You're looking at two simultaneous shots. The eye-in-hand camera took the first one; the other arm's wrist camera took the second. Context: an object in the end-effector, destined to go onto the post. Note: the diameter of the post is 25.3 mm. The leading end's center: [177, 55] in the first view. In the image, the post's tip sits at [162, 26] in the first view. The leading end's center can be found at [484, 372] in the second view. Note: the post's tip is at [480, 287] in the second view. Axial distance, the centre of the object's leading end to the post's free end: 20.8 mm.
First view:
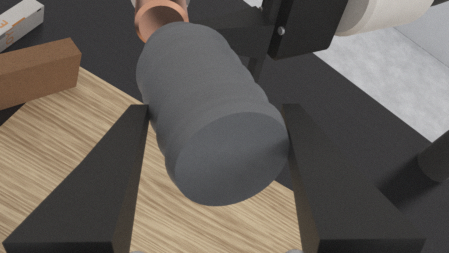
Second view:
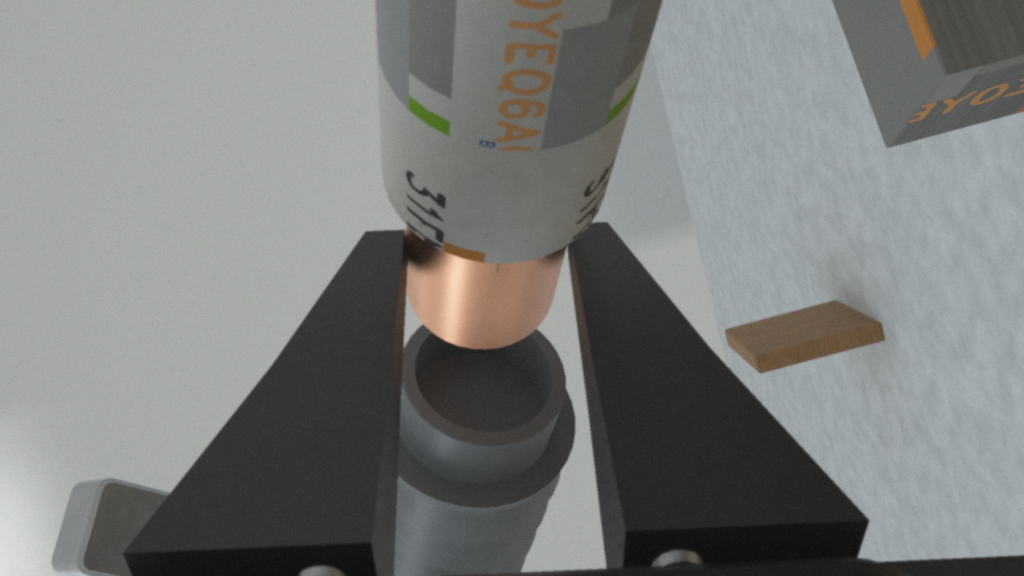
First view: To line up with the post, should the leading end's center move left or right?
Left
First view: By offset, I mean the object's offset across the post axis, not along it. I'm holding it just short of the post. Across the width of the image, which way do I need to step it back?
To the left.
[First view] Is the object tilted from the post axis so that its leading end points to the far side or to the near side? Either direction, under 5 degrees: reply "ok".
ok
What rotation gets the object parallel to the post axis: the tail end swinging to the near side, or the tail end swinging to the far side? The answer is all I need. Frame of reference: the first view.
Far side
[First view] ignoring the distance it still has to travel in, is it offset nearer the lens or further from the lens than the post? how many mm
further from the lens, 3 mm
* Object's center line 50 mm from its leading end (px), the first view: [212, 120]
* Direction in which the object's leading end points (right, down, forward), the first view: [-0.32, -0.58, 0.75]
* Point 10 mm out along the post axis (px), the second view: [476, 314]
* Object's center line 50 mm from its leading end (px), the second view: [450, 499]
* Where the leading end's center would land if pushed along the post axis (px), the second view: [492, 321]
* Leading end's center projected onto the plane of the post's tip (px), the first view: [175, 31]
